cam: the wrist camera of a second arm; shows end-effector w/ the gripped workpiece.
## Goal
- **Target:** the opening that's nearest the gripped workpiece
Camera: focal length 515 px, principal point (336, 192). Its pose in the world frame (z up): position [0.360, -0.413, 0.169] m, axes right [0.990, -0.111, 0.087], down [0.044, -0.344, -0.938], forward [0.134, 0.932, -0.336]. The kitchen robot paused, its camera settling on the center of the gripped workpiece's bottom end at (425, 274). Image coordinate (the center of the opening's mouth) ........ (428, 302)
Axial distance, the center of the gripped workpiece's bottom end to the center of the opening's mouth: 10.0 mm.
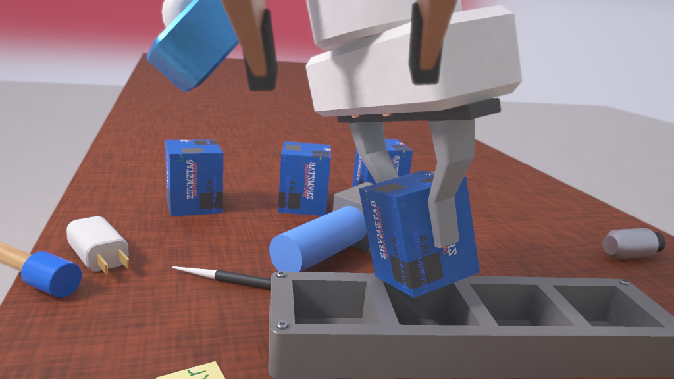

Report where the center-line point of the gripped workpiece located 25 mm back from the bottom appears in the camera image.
(418, 231)
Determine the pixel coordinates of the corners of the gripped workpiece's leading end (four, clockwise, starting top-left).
(375, 276), (435, 254), (480, 272), (414, 298)
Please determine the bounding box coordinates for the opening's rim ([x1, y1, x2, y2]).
[382, 281, 480, 325]
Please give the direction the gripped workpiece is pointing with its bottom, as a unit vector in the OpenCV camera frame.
[0.19, 0.96, 0.20]
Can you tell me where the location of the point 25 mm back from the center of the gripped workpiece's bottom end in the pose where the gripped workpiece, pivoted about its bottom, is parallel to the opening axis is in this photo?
(432, 233)
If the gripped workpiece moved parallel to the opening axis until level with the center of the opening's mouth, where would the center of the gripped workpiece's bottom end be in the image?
(423, 290)
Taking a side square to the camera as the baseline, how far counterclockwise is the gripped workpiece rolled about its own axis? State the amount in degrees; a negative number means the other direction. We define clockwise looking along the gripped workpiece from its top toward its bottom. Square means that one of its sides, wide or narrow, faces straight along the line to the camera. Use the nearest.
30
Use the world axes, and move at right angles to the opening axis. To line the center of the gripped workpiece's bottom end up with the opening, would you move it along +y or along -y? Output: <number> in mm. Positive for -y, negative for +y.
12
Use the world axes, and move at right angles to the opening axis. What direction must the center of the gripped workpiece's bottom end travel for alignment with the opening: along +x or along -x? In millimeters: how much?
0 mm
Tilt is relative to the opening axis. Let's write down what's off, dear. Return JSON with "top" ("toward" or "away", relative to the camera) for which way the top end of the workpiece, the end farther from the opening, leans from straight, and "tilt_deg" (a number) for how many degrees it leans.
{"top": "away", "tilt_deg": 4}
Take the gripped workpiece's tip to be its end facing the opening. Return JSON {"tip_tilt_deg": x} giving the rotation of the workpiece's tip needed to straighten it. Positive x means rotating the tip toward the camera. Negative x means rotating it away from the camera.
{"tip_tilt_deg": -4}
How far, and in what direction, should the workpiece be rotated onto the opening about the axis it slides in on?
18 degrees clockwise
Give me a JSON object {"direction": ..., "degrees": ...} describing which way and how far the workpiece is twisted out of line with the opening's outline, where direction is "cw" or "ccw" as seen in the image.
{"direction": "ccw", "degrees": 18}
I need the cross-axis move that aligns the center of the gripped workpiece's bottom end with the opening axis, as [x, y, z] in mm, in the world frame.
[-0.1, -12.0, 0.0]
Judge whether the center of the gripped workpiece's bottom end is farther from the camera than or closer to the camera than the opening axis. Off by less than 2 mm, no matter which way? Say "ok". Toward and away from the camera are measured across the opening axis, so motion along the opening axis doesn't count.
farther
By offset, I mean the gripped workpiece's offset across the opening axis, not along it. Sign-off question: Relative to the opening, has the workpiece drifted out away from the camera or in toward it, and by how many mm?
Out away from the camera, 11 mm
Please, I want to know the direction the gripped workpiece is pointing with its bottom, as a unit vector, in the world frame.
[0.26, -0.16, -0.95]
